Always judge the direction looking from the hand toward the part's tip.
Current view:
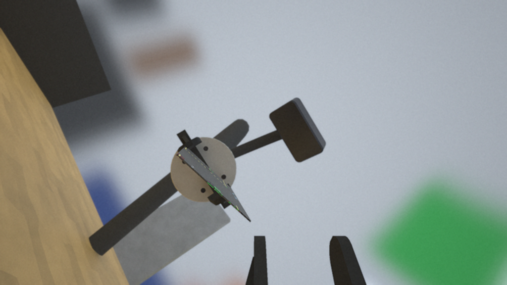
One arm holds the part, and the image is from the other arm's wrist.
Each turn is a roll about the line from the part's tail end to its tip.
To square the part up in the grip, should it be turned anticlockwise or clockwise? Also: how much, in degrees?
Anticlockwise, 14 degrees
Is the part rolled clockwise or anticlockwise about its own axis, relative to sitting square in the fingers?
Clockwise
